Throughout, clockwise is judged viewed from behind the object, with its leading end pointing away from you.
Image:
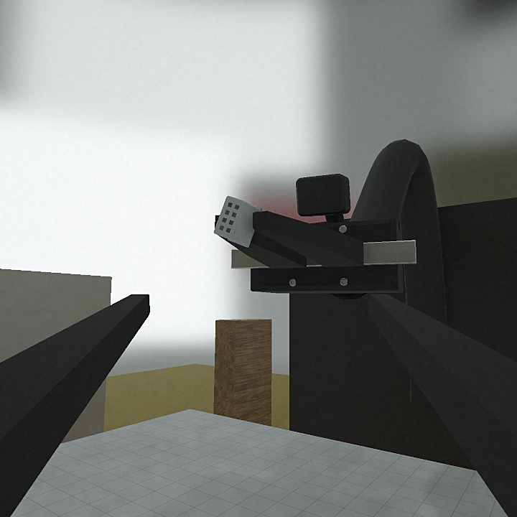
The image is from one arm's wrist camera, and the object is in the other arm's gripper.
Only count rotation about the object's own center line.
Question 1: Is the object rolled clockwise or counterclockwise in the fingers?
Counterclockwise
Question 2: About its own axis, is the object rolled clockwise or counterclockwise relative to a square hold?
Counterclockwise
